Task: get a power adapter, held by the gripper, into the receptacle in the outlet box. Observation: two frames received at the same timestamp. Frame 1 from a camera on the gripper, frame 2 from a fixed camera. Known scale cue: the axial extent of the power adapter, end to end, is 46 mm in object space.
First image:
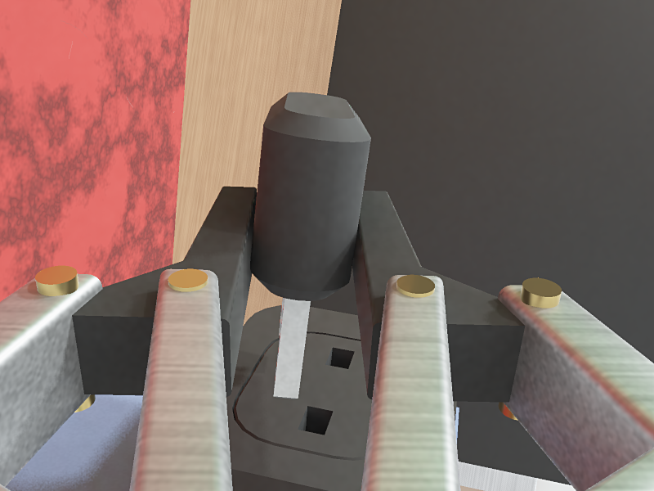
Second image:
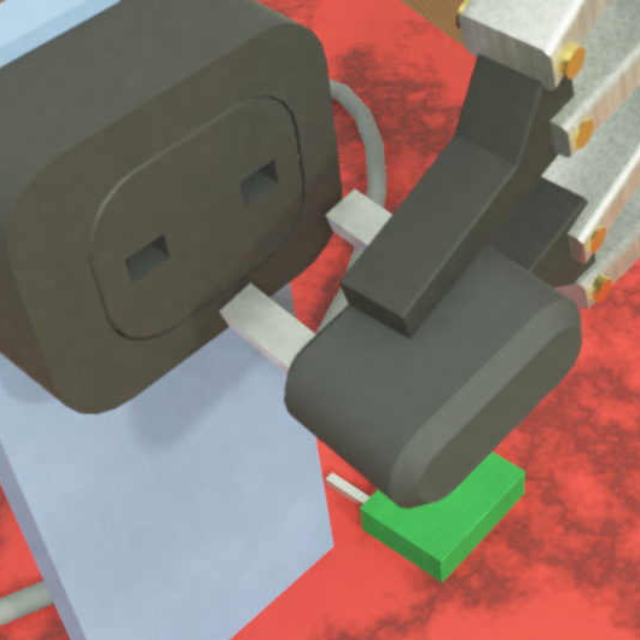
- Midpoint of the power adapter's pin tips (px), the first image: x=287, y=358
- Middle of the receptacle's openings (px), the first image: x=329, y=386
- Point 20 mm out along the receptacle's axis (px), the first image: x=337, y=296
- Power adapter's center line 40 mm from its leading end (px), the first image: x=313, y=141
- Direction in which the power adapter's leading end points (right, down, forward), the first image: [-0.13, 0.94, 0.31]
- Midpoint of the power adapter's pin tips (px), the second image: x=290, y=255
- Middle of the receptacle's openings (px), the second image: x=205, y=219
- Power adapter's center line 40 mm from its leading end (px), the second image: x=471, y=390
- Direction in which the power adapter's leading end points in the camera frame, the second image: [-0.69, -0.49, 0.52]
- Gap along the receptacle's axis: 9.5 mm
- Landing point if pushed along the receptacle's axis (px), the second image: x=248, y=228
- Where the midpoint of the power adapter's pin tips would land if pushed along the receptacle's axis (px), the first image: x=284, y=401
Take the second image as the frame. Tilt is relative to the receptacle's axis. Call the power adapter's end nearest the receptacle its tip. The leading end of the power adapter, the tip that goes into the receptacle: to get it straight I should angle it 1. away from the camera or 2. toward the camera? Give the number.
2
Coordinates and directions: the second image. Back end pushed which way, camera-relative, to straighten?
Away from the camera.
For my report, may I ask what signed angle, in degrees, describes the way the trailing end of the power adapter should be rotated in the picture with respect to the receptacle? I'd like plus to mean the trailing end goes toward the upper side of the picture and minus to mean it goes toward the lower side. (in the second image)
+3°
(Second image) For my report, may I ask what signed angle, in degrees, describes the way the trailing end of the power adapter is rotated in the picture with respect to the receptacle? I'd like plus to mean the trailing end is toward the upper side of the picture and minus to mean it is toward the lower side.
-3°
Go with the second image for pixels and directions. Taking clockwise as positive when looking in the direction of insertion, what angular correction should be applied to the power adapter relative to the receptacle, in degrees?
14°
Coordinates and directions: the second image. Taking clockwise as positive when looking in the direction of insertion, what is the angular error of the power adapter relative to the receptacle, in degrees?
-14°
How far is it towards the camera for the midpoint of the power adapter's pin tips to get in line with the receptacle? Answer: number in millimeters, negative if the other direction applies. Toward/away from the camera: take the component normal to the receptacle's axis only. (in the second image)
9.8
